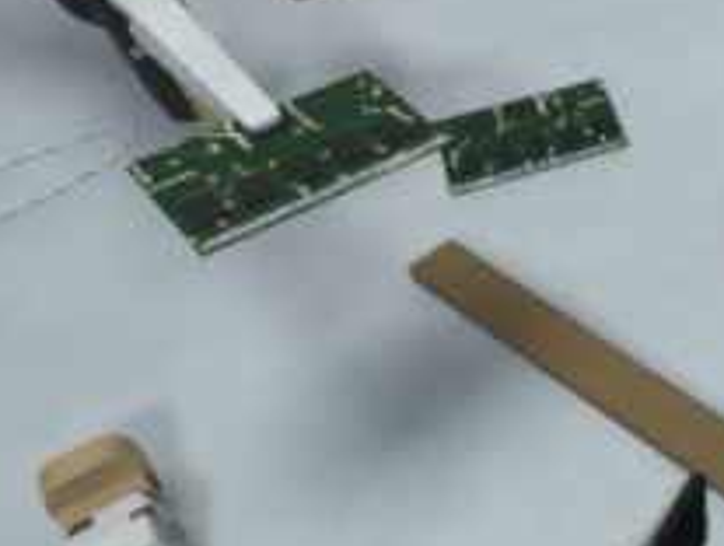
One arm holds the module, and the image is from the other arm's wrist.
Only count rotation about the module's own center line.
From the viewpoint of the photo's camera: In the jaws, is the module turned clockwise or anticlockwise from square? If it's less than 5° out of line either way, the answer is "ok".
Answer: ok

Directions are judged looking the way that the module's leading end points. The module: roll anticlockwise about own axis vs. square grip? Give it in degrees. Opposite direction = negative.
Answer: 4

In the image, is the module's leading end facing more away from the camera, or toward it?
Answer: Toward

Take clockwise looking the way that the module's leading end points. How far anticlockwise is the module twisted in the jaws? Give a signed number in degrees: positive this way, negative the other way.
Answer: 4

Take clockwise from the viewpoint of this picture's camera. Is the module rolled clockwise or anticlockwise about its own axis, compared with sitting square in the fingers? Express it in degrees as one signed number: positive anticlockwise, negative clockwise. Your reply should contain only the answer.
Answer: -4
